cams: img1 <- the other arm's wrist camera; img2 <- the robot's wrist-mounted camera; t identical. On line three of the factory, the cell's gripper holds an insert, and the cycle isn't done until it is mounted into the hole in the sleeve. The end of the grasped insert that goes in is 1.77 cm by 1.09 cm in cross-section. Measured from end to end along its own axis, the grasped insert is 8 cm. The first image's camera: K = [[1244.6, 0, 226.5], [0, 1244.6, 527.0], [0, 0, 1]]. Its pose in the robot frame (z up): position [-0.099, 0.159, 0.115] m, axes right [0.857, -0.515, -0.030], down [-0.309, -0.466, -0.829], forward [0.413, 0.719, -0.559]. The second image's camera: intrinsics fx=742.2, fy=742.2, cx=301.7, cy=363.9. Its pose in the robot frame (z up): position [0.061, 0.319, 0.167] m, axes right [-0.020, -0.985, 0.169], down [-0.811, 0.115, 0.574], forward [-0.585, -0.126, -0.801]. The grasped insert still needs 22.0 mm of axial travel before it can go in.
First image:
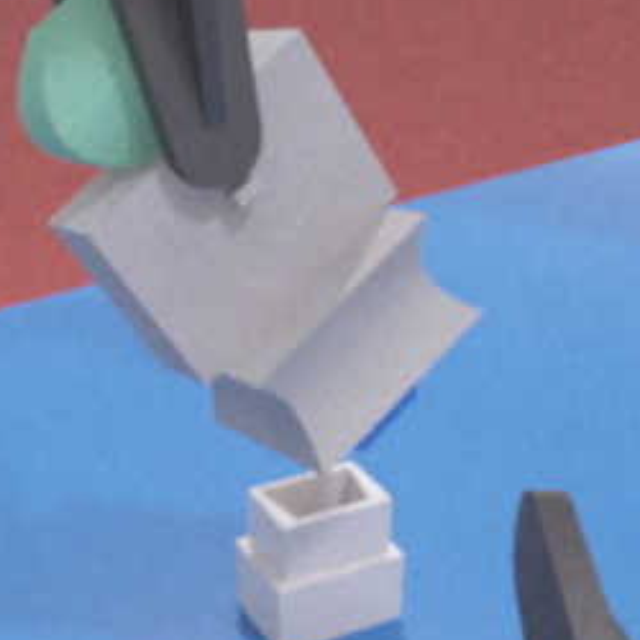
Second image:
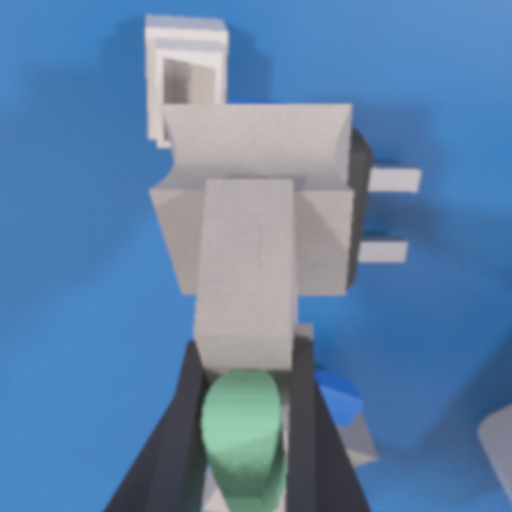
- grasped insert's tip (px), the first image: (373, 417)
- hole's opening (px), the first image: (319, 492)
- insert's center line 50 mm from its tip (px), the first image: (205, 176)
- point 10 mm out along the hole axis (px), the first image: (319, 445)
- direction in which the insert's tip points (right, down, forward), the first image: [0.54, 0.63, 0.56]
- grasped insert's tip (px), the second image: (263, 125)
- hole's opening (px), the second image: (189, 101)
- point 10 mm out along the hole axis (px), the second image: (191, 115)
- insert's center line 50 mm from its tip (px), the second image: (253, 344)
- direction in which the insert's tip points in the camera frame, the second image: [0.01, -0.91, 0.41]
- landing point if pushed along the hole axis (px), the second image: (251, 94)
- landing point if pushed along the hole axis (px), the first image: (368, 528)
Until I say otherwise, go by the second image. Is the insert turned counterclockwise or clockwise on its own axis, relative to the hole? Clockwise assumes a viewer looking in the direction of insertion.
counterclockwise
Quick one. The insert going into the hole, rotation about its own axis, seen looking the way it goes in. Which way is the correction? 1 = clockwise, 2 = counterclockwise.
1
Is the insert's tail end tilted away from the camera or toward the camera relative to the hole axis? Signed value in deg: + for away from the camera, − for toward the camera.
28
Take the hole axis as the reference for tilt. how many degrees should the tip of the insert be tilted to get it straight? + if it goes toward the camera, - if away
-28°
